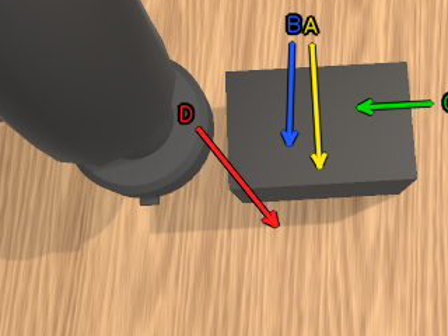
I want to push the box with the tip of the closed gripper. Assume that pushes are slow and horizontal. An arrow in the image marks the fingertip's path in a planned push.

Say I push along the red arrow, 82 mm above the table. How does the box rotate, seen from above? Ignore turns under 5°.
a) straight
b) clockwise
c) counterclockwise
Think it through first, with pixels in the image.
The push goes from (198, 129) to (275, 225).
In the image, it goes mostly down.
The center of mass is at (318, 137). Projected to the push's height, it's at (319, 128).
The push's line passes left of the center of mass.
Pushing down, left of the center of mass, turns it counterclockwise.
Answer: c
